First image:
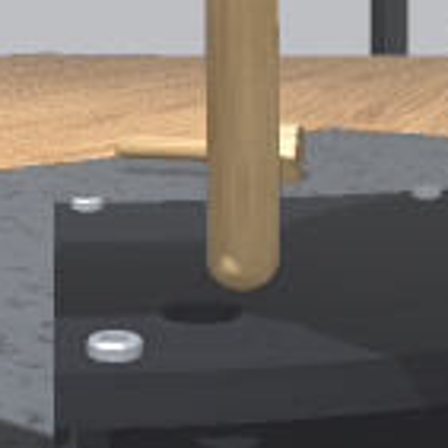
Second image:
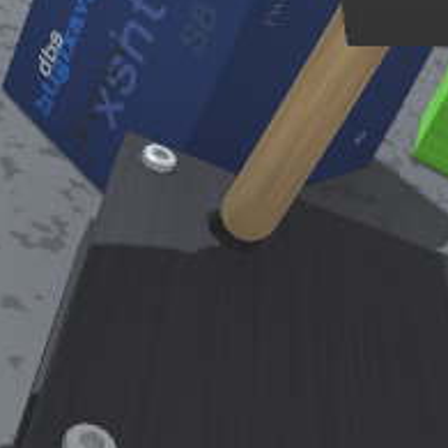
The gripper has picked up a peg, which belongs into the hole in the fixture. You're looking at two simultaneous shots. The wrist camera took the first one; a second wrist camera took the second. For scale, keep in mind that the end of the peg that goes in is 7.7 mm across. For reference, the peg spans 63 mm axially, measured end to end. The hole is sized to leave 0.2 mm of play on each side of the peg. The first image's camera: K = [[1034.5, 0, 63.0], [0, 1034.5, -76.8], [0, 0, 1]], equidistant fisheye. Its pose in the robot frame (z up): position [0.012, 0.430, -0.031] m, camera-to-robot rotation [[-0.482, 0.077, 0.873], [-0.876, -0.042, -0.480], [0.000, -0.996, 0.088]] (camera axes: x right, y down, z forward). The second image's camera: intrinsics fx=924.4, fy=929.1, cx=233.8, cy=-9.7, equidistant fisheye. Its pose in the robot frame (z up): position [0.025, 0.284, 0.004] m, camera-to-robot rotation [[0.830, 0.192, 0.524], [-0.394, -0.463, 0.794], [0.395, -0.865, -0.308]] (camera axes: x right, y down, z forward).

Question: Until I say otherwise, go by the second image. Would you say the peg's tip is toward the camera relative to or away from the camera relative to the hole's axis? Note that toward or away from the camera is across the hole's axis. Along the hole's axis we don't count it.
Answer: Toward

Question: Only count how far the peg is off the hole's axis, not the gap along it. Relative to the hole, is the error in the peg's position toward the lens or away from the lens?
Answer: Toward the lens

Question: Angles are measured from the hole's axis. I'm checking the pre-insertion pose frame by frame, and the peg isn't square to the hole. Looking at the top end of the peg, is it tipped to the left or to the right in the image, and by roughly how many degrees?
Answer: To the right, about 4°

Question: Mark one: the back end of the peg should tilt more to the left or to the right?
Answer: left
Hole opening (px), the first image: (200, 311)
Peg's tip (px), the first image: (242, 289)
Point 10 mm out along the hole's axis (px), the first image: (201, 219)
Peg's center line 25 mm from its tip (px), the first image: (242, 50)
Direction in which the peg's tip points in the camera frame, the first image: [0.00, 0.99, -0.16]
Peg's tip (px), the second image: (237, 232)
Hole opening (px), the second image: (236, 230)
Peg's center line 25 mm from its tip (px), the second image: (331, 80)
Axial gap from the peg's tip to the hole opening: 2.4 mm
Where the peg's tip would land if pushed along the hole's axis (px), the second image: (230, 246)
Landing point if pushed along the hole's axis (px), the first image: (242, 311)
